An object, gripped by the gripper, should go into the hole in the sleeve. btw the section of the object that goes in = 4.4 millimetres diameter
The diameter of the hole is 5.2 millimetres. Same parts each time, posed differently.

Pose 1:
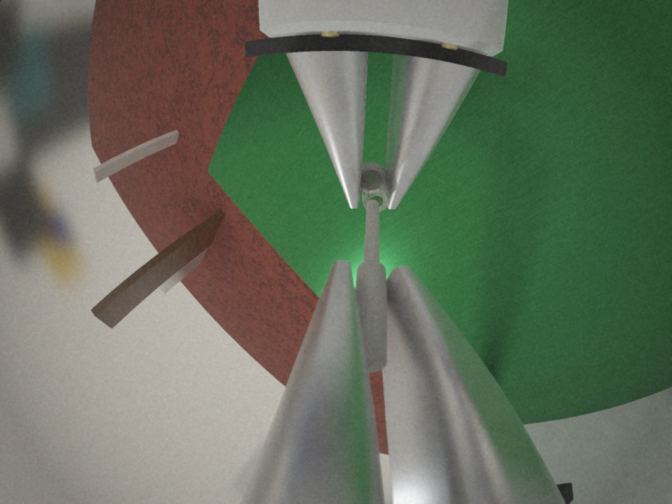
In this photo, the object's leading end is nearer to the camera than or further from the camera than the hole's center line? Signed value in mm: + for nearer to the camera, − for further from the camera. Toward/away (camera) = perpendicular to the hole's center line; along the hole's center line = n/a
1.1

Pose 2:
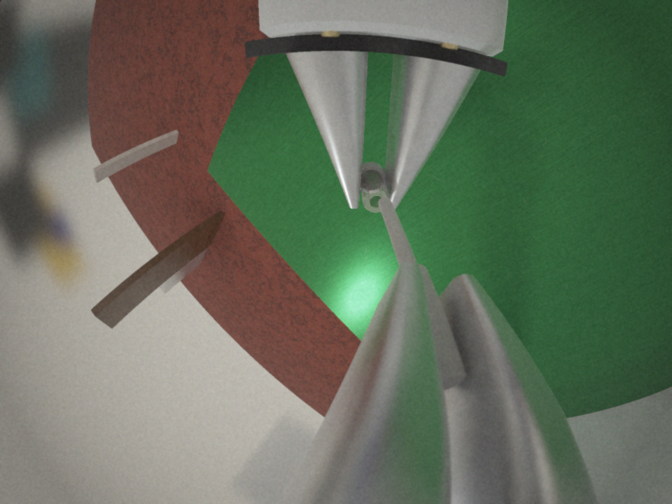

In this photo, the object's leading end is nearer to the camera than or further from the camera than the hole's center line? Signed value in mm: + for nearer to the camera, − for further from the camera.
5.2

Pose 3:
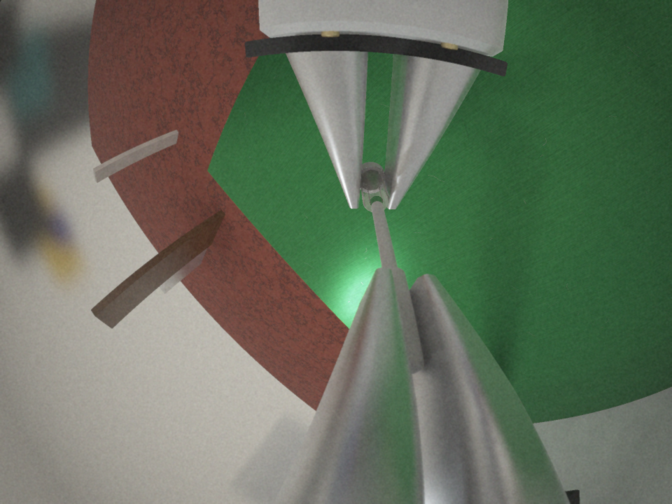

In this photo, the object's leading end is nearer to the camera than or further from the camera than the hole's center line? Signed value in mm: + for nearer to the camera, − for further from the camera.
-0.3

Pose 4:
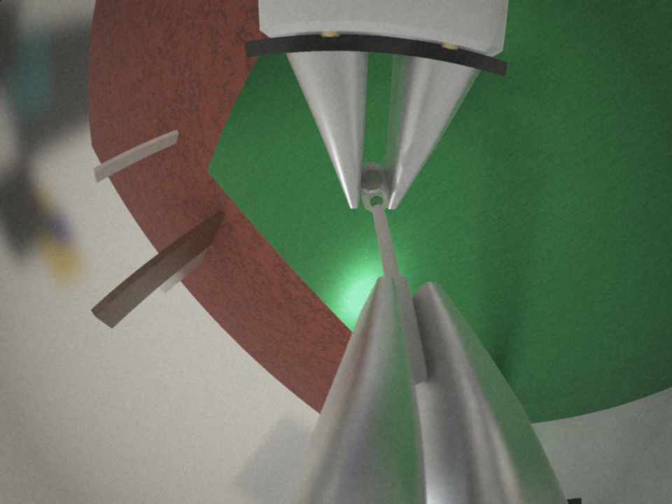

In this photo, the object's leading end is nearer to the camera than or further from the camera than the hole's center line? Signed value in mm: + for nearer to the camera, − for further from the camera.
0.0

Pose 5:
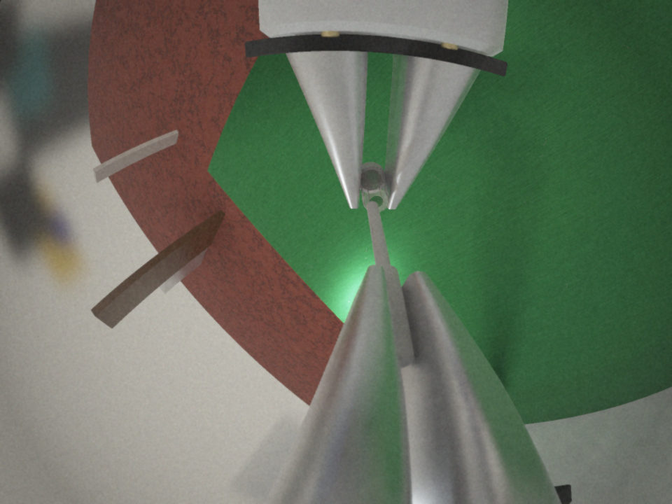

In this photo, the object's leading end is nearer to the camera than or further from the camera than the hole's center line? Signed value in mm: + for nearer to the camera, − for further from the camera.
-1.3

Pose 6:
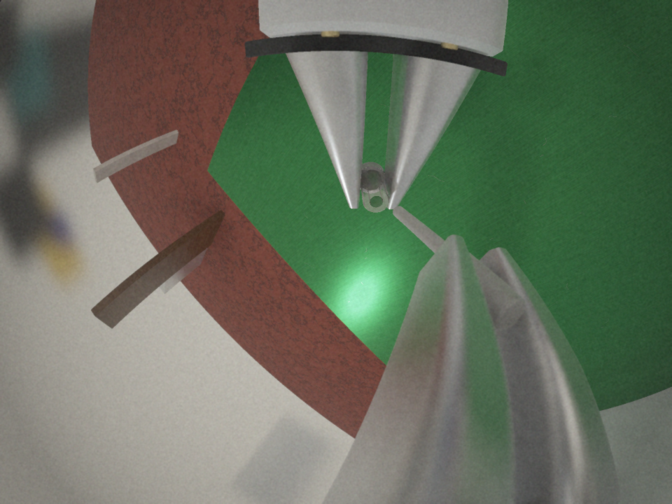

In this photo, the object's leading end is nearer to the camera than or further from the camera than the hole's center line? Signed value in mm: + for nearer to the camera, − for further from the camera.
-4.2

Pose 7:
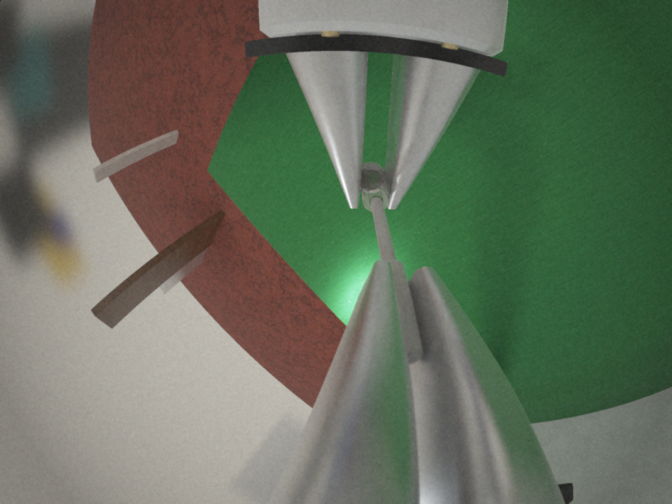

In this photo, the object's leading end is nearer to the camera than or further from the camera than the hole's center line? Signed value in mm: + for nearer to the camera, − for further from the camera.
0.2
